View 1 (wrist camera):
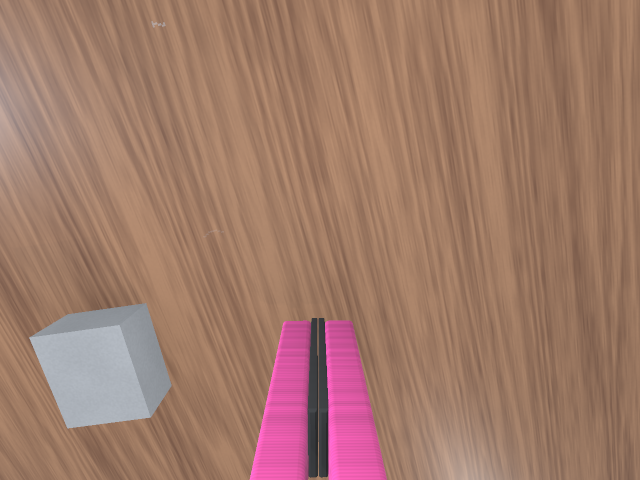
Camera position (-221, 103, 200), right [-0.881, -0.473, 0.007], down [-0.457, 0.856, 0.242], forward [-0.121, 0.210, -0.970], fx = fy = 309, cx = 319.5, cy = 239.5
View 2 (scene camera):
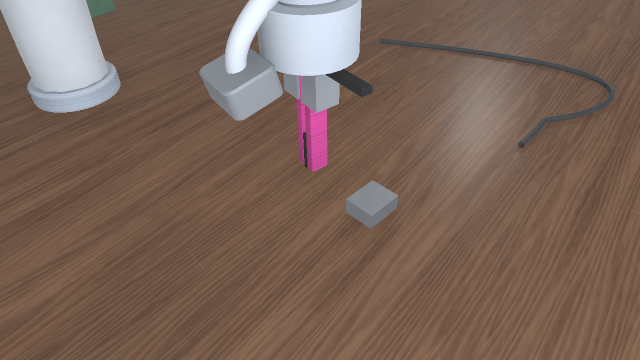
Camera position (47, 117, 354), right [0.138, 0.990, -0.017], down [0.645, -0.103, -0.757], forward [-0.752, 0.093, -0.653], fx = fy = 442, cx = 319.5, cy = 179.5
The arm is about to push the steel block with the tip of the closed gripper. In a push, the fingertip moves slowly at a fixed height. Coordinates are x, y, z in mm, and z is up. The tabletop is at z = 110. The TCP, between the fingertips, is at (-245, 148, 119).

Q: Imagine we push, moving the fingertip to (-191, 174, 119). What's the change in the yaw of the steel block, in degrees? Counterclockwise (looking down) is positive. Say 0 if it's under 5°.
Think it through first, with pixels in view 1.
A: The push goes from (318, 341) to (114, 334).
In view 1, it goes mostly left.
The center of mass is at (107, 364). Projected to the push's height, it's at (103, 368).
The push's line passes above the center of mass.
Pushing left, above the center of mass, turns it counterclockwise.
Answer: 26

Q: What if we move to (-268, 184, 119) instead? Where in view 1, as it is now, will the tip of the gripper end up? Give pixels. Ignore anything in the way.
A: (327, 454)

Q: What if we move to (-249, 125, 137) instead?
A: (382, 310)
